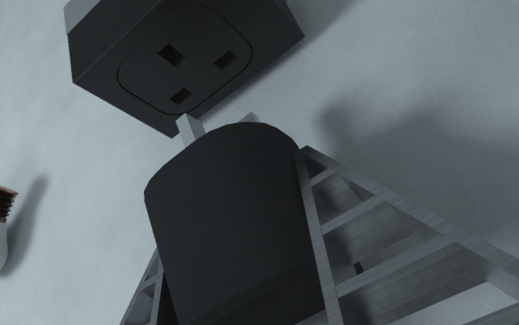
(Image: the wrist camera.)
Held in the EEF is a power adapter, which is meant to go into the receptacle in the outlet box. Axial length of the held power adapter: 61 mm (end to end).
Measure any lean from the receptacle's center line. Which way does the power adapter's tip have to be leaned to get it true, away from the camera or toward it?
Away

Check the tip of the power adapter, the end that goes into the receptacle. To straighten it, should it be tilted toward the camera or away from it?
Away from it

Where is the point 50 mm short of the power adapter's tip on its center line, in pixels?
[260, 272]

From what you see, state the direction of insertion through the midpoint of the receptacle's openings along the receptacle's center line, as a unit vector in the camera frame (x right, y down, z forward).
[-0.24, -0.79, 0.57]

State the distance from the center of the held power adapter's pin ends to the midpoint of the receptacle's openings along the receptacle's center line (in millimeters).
30 mm

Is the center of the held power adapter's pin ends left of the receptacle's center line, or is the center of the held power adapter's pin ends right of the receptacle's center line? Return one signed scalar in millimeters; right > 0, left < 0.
-1

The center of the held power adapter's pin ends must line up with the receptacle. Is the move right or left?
right

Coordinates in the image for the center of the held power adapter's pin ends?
[203, 128]

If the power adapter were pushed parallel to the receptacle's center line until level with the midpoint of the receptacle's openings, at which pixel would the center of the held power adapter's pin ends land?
[183, 65]

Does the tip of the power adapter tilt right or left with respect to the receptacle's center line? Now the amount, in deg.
left, 3°

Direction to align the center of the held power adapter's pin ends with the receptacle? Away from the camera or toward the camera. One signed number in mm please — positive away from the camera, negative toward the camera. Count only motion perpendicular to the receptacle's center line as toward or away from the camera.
1

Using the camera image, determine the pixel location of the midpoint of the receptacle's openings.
[186, 66]

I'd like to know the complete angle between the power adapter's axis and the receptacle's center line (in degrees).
5°
